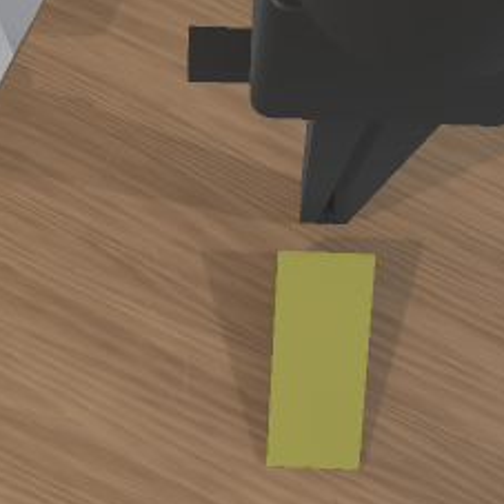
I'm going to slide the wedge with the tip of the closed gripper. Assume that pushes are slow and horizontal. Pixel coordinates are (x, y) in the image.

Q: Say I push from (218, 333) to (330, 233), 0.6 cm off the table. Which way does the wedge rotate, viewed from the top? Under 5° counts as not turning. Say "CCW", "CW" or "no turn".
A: CW
